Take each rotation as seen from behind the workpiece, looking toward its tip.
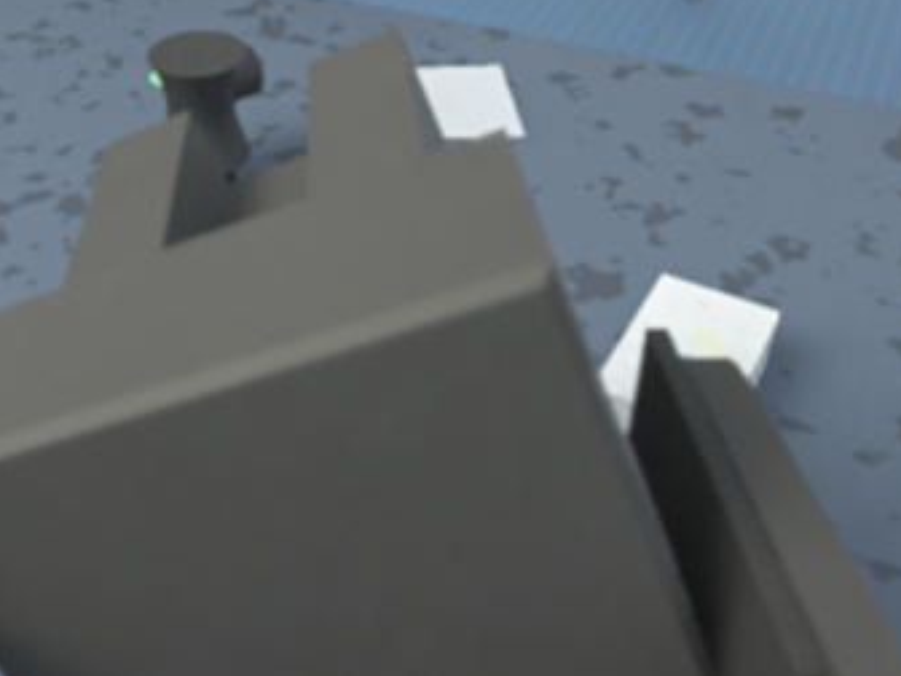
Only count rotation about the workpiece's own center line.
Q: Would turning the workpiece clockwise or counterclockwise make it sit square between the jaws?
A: Clockwise
